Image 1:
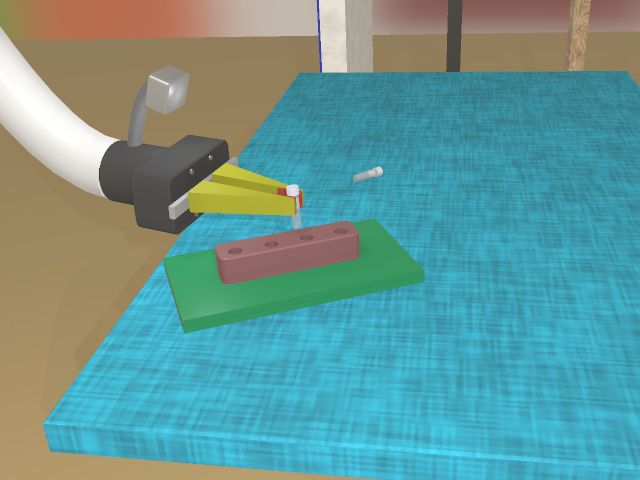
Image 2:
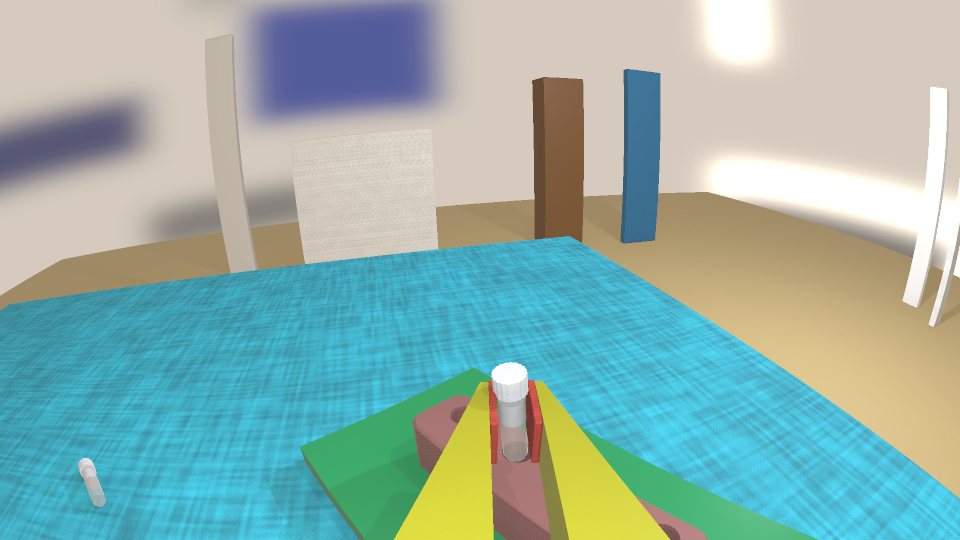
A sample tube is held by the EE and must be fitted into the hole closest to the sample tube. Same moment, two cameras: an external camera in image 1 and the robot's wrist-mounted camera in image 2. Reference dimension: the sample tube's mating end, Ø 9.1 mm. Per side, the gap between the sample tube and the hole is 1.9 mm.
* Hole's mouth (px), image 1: (306, 237)
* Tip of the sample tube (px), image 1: (297, 226)
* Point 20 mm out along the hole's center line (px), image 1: (305, 217)
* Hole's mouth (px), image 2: (517, 451)
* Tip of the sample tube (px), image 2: (515, 453)
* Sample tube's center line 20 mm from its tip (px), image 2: (512, 415)
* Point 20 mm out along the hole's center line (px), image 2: (518, 413)
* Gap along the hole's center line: 8.6 mm
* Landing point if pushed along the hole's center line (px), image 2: (515, 469)
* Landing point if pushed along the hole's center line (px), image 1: (297, 235)

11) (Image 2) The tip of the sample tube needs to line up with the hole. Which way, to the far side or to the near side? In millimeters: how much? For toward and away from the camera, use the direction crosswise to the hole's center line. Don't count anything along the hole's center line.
9.9 mm to the far side

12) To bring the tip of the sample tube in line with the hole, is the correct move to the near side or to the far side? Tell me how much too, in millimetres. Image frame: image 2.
9.9 mm to the far side

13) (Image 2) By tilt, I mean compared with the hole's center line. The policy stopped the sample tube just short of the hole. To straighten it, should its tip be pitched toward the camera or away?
Its tip should be pitched toward the camera.

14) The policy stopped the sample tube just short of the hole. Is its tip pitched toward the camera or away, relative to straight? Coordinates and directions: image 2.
Its tip is pitched away from the camera.
